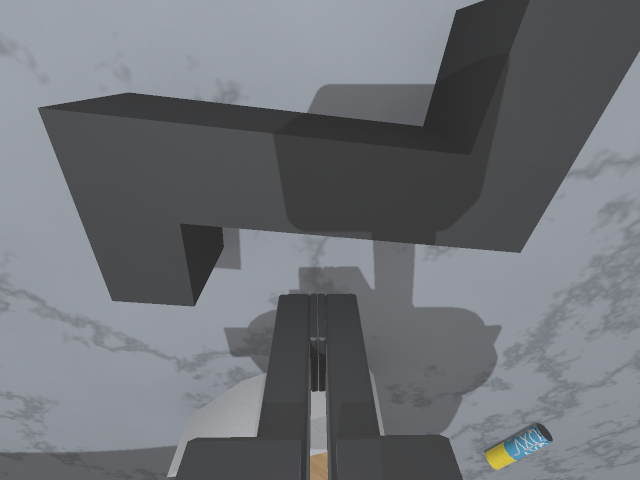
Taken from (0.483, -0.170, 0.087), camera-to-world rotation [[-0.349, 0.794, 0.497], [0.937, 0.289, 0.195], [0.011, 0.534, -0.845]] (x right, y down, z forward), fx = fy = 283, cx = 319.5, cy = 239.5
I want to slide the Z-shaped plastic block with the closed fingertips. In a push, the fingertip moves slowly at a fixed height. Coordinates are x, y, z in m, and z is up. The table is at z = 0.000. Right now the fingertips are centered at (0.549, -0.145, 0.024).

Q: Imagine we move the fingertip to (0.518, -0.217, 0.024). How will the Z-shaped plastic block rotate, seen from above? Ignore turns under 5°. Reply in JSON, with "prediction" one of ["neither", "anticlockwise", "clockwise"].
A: {"prediction": "clockwise"}
